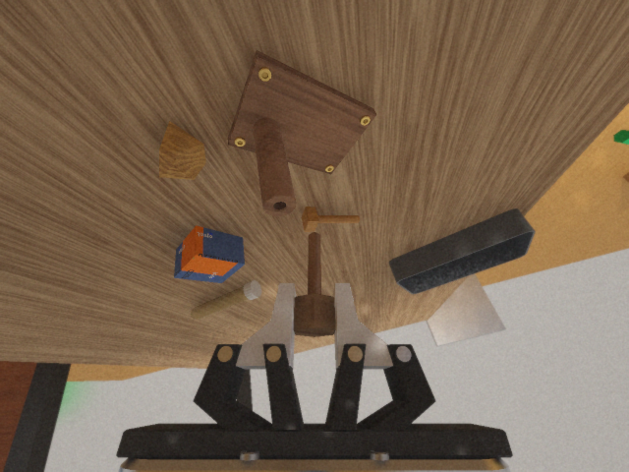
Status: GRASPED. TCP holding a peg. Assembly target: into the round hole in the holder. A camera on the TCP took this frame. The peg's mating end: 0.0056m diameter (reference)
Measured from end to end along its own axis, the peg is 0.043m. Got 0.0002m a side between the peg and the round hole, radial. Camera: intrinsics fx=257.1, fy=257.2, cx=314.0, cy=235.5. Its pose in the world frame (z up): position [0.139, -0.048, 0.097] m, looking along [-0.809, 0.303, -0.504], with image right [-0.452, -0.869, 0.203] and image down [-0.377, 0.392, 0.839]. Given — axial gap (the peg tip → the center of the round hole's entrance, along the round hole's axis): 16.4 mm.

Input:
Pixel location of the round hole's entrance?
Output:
(280, 206)

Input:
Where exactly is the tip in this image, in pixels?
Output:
(314, 234)

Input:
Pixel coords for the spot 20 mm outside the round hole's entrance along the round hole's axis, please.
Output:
(286, 242)

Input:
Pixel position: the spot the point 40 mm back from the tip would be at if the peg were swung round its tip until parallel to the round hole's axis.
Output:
(336, 323)

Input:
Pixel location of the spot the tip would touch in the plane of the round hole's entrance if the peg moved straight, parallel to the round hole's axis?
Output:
(307, 206)

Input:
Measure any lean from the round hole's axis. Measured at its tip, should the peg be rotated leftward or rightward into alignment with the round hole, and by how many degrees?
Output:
Leftward, 11.6°

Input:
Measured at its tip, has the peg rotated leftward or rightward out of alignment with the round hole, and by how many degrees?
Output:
Rightward, 11.6°

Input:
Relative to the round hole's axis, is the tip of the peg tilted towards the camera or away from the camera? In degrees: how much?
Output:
away, 1.3°

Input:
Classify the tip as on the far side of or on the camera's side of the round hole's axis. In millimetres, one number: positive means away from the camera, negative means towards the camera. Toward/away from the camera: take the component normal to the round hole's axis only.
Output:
4

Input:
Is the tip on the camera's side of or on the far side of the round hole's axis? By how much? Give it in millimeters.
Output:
far side, 4 mm

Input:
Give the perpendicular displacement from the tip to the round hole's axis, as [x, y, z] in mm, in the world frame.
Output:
[8.8, 10.3, 0.0]

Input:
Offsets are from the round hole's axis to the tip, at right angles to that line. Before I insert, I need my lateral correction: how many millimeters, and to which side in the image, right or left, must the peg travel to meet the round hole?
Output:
13 mm, left

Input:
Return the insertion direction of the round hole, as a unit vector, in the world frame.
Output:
[0.00, 0.00, -1.00]

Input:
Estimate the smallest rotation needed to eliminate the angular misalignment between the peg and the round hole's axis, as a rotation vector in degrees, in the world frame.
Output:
[10, -6, 0]

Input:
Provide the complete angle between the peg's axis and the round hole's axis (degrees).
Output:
11.7°
